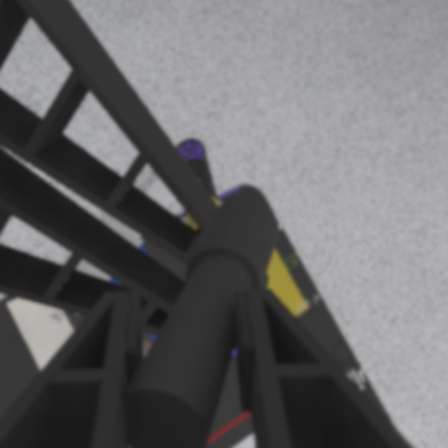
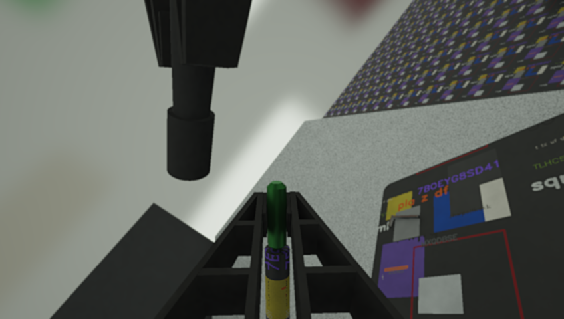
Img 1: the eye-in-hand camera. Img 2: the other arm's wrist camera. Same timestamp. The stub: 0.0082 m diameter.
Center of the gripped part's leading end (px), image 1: (246, 226)
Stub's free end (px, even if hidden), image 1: (229, 332)
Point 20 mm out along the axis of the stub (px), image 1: (241, 390)
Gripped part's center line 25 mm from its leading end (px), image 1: (216, 295)
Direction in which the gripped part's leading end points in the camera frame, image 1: [0.25, -0.45, 0.86]
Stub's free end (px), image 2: (276, 182)
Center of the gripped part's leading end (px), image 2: (188, 170)
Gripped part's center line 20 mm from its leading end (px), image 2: (191, 113)
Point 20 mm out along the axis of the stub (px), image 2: (275, 133)
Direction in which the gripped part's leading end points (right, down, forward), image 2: [-0.20, 0.86, 0.47]
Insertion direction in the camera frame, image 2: [0.01, 0.98, 0.20]
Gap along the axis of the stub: 9.8 mm
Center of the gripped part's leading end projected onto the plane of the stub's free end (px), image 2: (191, 197)
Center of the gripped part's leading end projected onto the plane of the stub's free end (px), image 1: (239, 203)

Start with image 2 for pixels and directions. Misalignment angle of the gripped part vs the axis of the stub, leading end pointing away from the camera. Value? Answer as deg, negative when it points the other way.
+19

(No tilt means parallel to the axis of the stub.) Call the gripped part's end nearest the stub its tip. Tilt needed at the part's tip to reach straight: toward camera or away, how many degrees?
Toward, 19°

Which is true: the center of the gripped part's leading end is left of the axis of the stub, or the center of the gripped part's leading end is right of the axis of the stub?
Left

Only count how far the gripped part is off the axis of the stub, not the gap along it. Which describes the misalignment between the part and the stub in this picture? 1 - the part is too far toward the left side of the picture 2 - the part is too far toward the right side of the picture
1

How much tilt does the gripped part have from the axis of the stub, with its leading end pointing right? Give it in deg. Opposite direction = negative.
-9

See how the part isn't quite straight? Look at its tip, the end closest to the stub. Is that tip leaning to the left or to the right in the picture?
Left

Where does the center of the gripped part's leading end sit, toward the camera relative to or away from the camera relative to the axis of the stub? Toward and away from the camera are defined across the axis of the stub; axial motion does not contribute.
Toward
